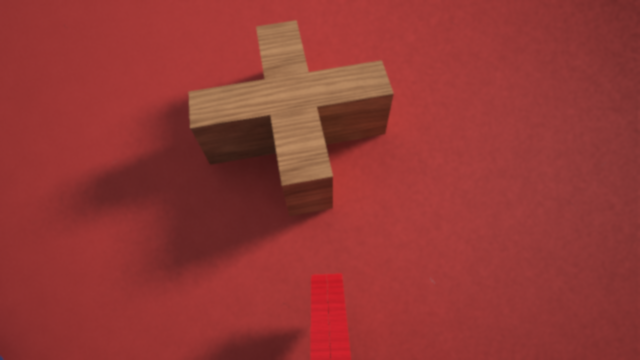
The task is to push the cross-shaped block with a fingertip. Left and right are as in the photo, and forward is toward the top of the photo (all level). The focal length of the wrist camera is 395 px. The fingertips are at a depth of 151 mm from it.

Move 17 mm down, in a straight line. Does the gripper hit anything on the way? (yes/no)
yes

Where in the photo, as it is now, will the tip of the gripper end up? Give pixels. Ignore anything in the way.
(327, 298)

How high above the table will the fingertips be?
-3 mm
